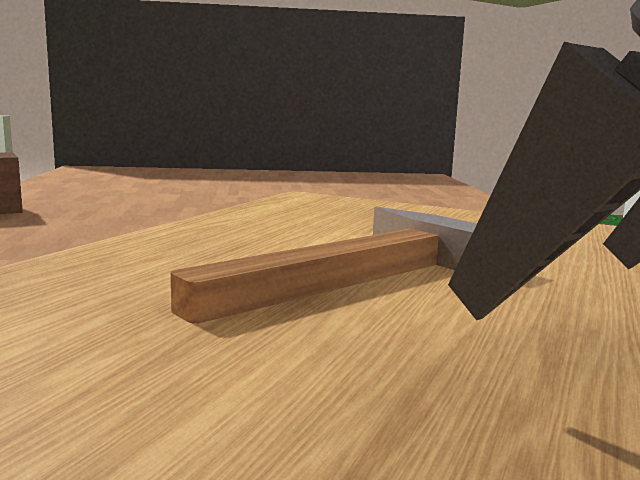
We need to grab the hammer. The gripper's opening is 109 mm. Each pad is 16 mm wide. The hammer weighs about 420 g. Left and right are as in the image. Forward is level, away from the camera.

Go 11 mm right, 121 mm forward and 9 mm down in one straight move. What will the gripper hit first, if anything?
Nothing
